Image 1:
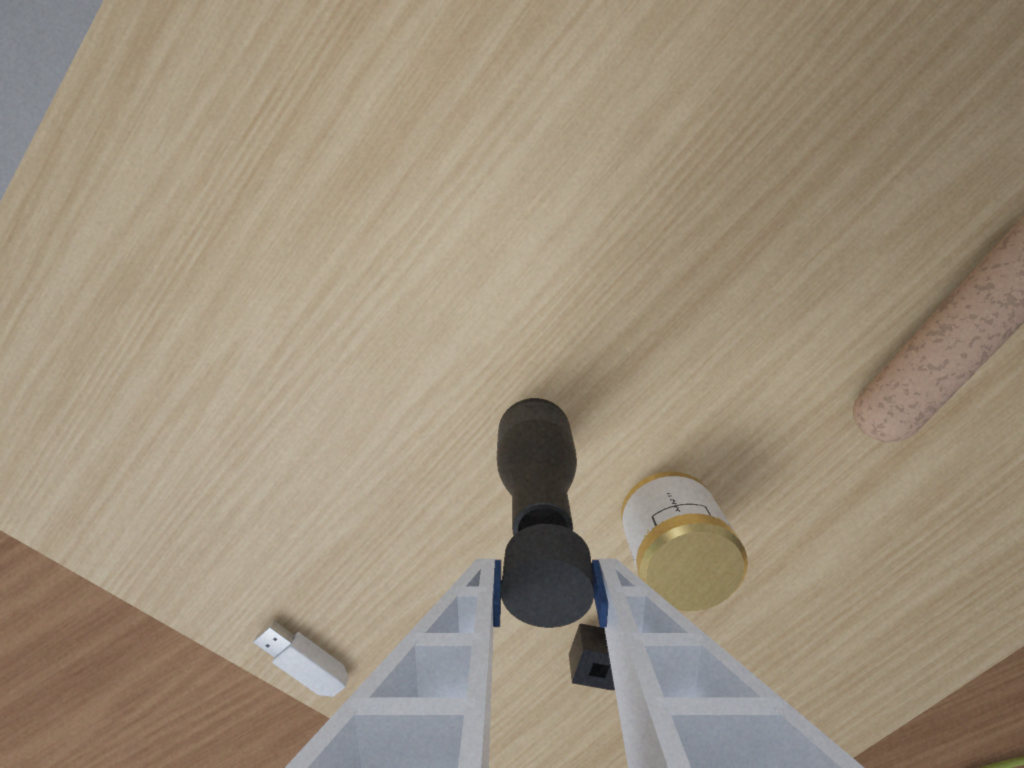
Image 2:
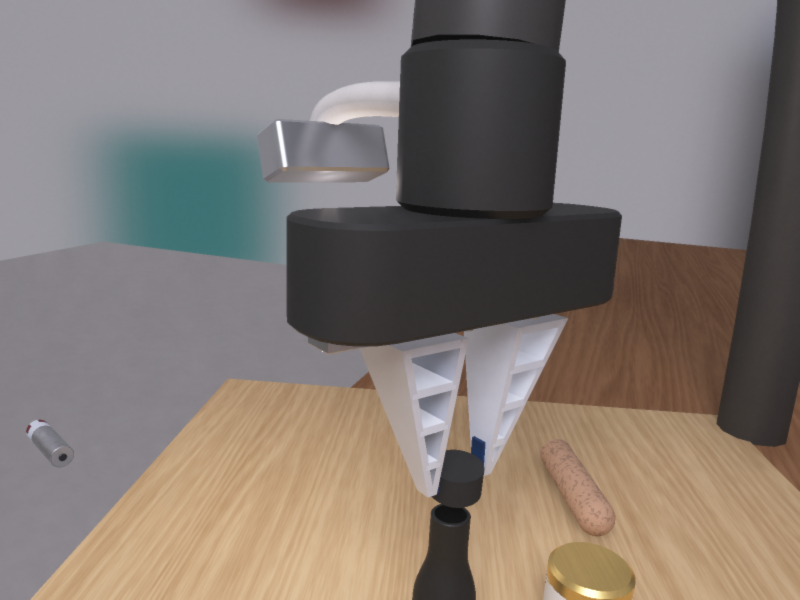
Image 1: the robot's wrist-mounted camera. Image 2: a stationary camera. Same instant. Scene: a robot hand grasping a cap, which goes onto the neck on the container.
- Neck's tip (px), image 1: [542, 529]
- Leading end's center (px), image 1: [547, 557]
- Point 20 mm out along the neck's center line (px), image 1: [547, 578]
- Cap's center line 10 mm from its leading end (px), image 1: [547, 586]
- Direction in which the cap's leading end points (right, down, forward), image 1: [0.07, -0.43, 0.90]
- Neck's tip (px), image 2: [450, 513]
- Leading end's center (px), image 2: [454, 490]
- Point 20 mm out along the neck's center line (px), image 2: [454, 471]
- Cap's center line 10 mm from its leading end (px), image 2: [456, 470]
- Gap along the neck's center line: 11.1 mm
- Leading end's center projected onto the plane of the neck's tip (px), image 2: [452, 514]
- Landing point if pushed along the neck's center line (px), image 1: [544, 531]

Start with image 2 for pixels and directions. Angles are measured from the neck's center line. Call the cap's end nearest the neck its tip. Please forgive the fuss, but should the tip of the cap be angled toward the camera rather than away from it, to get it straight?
Yes

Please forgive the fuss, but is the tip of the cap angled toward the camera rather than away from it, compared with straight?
No

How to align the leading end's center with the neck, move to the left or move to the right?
Left

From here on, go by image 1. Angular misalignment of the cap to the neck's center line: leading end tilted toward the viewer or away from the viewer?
Toward

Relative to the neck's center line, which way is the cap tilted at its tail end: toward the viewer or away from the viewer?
Away
